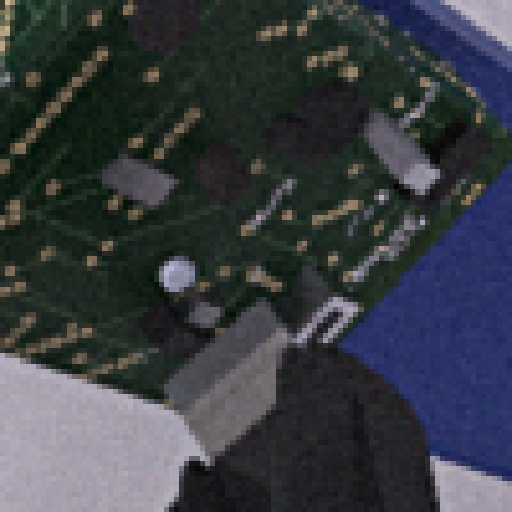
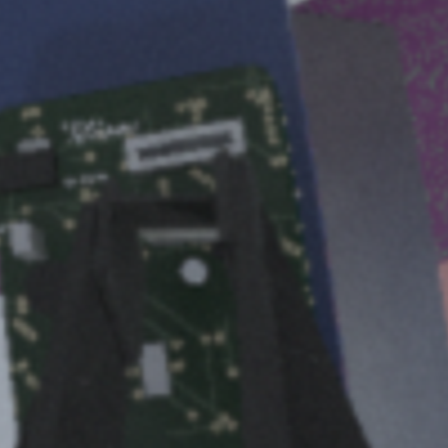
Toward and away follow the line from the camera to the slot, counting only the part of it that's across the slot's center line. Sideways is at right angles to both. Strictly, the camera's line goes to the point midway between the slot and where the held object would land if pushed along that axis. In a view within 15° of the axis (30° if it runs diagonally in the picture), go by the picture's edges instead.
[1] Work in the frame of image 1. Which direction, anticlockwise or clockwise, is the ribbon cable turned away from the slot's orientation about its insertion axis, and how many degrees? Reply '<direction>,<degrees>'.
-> clockwise,8
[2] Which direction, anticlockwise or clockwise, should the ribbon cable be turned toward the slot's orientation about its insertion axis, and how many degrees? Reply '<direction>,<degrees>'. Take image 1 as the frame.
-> anticlockwise,8
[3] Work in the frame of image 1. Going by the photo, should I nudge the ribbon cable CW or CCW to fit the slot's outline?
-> Nudge it 8° CCW.
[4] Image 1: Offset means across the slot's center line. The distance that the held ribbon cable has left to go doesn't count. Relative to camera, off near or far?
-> Near
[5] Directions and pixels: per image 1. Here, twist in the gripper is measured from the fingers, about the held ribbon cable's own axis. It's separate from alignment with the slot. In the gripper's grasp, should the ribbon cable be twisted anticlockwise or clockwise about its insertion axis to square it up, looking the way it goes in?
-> Anticlockwise
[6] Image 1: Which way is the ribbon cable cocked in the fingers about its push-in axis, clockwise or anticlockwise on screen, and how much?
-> clockwise, 14°
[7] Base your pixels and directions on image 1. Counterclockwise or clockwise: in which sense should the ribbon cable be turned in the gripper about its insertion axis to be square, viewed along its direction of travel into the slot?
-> Counterclockwise
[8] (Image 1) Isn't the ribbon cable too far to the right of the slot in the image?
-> No
